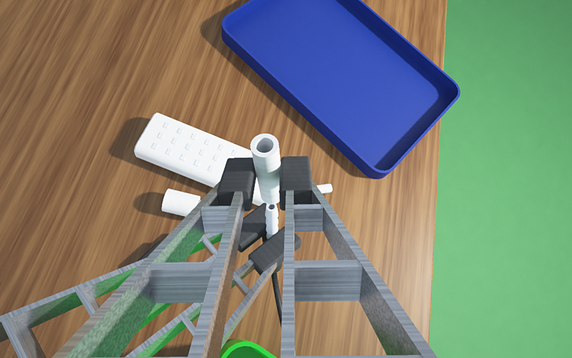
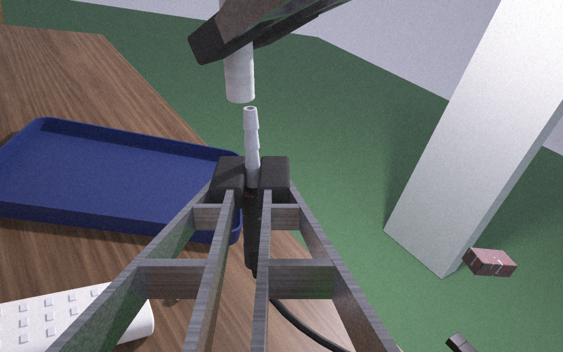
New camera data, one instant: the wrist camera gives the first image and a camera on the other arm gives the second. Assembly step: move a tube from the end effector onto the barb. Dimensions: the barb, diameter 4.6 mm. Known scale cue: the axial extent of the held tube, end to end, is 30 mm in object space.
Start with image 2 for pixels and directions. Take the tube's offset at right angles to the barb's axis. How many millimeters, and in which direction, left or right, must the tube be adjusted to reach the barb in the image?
2 mm, right
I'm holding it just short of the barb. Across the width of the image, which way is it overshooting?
To the left.
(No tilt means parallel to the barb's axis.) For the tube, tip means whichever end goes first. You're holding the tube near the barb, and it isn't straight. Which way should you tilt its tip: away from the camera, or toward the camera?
toward
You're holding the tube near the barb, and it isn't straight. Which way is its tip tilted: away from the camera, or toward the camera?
away
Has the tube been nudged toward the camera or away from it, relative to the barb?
Away from it
